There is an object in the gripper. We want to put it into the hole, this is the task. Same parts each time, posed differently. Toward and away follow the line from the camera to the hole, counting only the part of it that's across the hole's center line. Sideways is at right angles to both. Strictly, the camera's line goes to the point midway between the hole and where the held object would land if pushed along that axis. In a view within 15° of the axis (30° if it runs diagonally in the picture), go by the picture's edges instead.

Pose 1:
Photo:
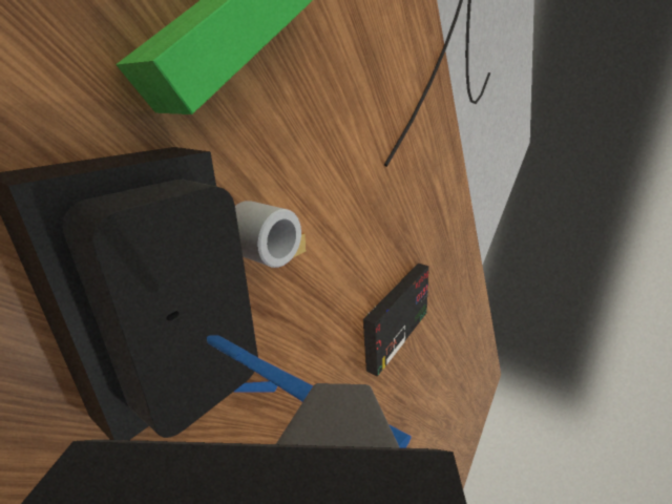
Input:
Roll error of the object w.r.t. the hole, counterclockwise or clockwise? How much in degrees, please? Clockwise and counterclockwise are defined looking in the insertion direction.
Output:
15 degrees clockwise
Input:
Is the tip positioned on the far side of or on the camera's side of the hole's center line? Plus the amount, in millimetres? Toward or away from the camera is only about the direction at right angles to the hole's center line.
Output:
0.1 mm to the camera's side
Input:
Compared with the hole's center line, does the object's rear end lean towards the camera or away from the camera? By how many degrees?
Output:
3 degrees towards
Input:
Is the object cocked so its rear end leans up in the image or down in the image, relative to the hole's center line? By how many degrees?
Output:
0 degrees
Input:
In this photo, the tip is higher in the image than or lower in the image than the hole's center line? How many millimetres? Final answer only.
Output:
0.0 mm
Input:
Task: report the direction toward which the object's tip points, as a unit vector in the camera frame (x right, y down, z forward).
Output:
[-0.80, -0.20, 0.57]

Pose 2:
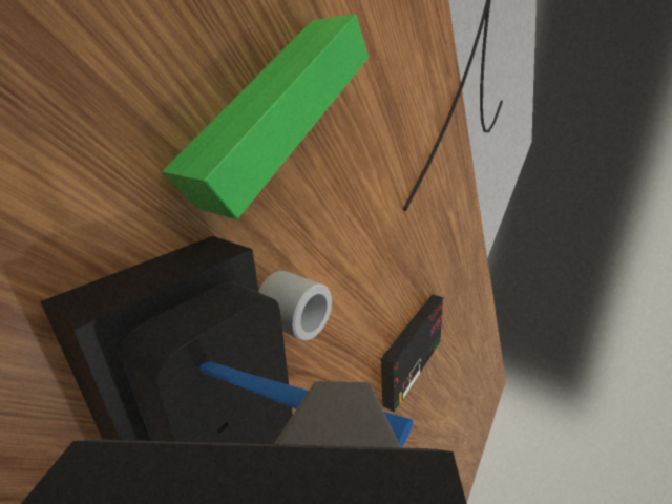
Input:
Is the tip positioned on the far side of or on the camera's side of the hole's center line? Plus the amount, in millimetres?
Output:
31.3 mm to the camera's side
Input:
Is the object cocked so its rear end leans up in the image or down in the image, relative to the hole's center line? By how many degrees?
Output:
8 degrees up
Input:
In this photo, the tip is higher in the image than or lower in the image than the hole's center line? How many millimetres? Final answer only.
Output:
12.4 mm higher
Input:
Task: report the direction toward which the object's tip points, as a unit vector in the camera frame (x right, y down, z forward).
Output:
[-0.84, -0.03, 0.55]

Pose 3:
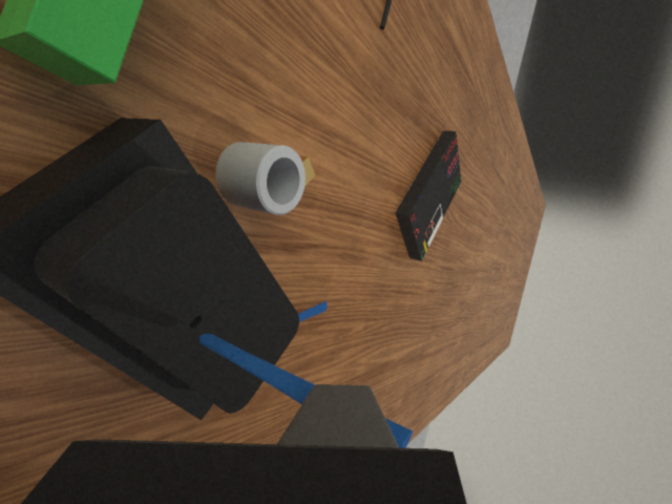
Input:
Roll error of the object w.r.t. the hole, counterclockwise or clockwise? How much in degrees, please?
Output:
25 degrees clockwise
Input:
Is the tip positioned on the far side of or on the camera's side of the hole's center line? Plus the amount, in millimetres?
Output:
2.3 mm to the camera's side
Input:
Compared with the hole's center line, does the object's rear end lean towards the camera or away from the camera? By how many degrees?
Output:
0 degrees
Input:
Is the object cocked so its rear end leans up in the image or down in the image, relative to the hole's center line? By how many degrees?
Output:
1 degree up
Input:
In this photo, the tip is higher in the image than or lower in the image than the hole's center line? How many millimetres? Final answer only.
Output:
3.2 mm lower
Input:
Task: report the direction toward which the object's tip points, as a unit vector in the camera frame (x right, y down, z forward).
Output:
[-0.83, -0.21, 0.52]

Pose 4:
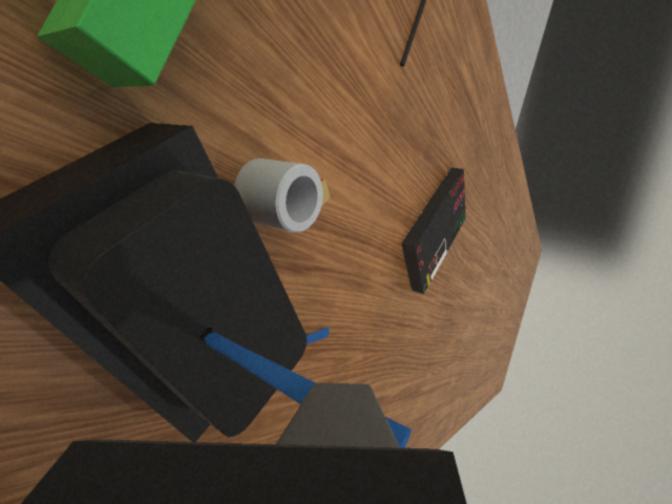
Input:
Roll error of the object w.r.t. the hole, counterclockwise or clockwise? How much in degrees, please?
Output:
1 degree clockwise
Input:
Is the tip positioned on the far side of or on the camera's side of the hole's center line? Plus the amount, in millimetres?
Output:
1.1 mm to the far side
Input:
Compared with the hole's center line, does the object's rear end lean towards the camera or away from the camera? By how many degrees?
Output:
2 degrees towards
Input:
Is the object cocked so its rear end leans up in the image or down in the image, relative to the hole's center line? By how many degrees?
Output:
1 degree up
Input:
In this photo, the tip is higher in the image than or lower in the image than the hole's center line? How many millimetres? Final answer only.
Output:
0.5 mm lower
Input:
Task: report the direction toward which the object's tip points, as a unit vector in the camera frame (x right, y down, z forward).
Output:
[-0.81, -0.20, 0.56]
